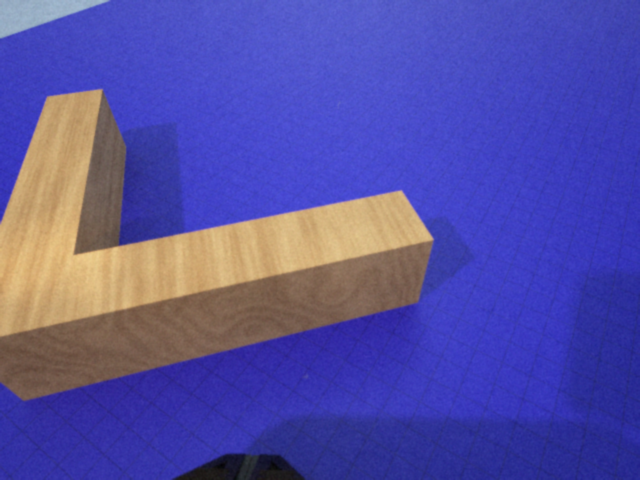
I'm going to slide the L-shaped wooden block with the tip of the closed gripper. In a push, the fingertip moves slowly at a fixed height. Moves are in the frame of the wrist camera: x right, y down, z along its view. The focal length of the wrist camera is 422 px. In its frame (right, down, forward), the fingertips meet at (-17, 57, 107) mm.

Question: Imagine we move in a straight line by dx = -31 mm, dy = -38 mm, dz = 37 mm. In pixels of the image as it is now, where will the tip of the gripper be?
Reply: (178, 296)

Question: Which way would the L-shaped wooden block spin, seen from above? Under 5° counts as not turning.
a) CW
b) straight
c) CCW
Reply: b

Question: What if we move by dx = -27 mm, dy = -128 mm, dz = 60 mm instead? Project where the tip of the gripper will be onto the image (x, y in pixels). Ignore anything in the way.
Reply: (209, 60)

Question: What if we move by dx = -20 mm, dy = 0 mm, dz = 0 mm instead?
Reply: (174, 464)
